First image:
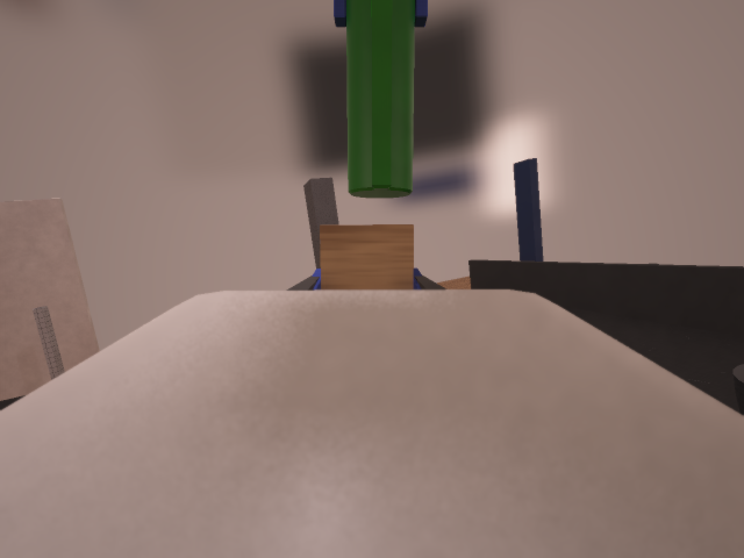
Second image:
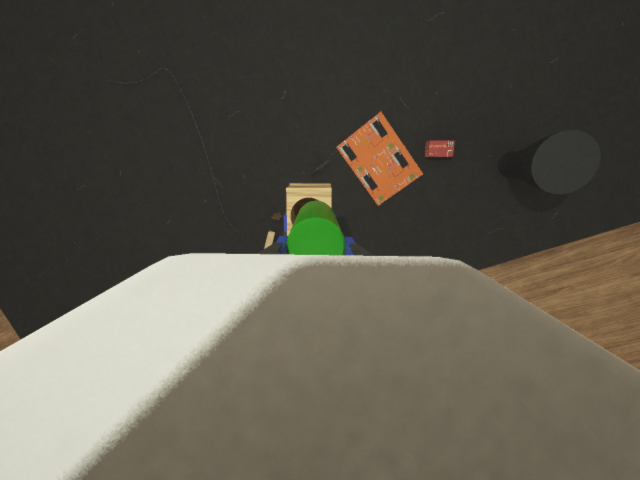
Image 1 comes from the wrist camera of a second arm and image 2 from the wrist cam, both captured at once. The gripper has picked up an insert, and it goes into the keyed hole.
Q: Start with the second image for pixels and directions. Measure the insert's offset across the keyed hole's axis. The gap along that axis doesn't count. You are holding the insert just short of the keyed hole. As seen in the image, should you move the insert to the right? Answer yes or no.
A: No
